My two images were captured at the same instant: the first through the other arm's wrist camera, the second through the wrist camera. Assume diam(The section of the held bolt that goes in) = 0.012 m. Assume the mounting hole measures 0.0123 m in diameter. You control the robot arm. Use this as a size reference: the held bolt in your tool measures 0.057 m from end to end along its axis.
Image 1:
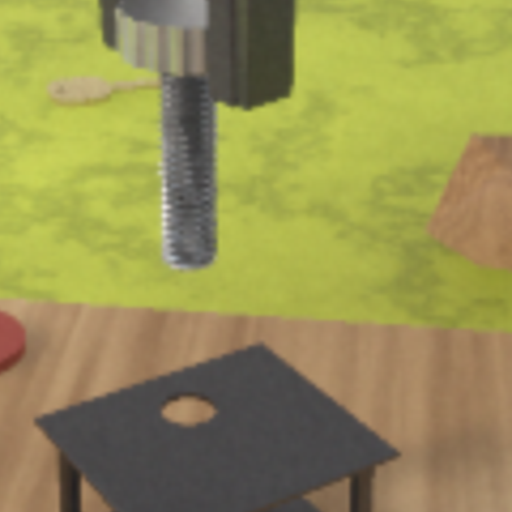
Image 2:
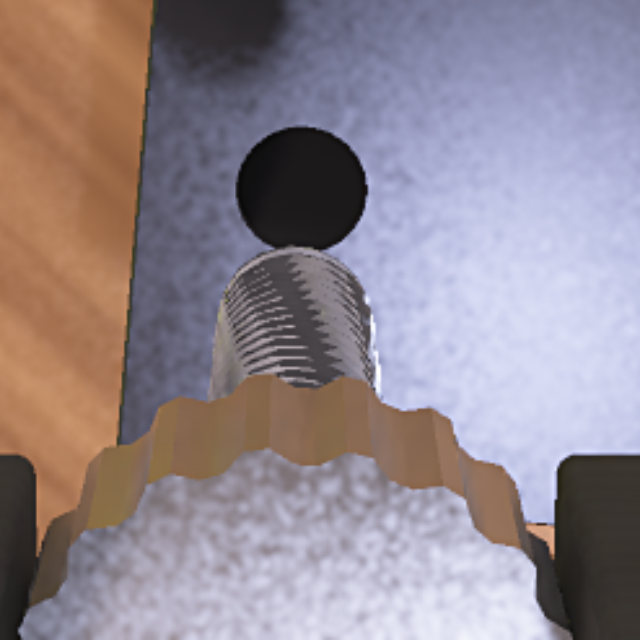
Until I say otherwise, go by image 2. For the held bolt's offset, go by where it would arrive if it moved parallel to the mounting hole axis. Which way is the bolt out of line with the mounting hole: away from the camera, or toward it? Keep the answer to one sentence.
It is out of line toward the camera.

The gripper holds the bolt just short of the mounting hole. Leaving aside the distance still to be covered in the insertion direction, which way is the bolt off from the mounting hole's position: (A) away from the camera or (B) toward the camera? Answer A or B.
B

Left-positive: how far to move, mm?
-0.6 mm
